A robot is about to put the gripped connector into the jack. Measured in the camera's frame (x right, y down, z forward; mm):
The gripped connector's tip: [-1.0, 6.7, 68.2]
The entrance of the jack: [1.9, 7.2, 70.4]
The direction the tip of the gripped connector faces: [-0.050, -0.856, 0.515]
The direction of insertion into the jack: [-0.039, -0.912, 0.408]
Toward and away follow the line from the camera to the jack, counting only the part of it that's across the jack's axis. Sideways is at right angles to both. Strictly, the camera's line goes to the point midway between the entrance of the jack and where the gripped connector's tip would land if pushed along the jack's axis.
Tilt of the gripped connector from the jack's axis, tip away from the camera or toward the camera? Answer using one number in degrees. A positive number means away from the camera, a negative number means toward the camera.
7
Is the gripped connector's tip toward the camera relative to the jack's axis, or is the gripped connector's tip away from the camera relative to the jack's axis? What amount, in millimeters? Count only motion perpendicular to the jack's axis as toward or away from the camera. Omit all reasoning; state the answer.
Toward, 2 mm
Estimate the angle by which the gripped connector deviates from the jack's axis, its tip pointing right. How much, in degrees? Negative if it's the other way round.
-1
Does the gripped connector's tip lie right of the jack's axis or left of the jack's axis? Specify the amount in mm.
Left, 3 mm
